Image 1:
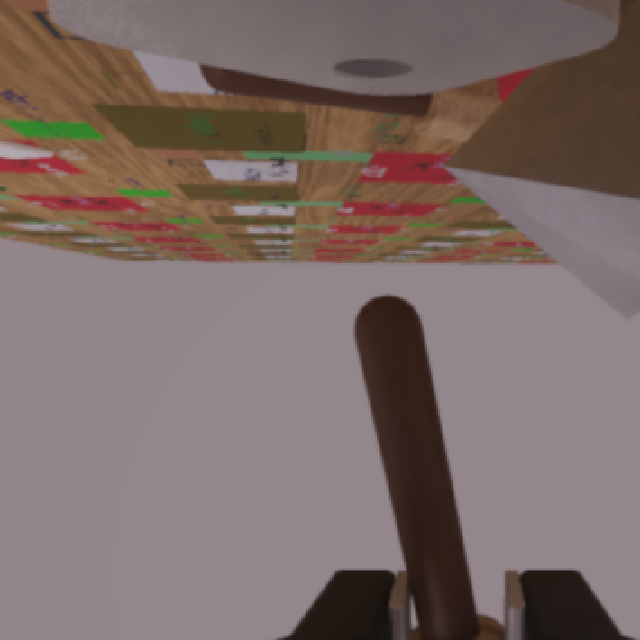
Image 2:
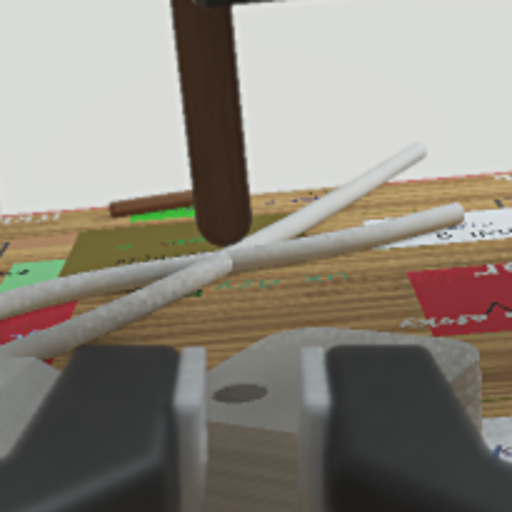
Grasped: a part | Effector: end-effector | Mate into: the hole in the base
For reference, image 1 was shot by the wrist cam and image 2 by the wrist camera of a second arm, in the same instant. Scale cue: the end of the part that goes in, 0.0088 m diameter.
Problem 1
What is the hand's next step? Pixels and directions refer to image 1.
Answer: Tilt the part's rear end 10° to the left, pivoting on its tip. Then push it straight in.
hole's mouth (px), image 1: (374, 70)
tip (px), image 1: (381, 296)
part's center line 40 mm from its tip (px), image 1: (440, 586)
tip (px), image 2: (226, 243)
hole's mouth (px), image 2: (240, 392)
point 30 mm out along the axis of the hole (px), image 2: (222, 210)
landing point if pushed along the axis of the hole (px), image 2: (240, 392)
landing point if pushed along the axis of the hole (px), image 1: (374, 70)
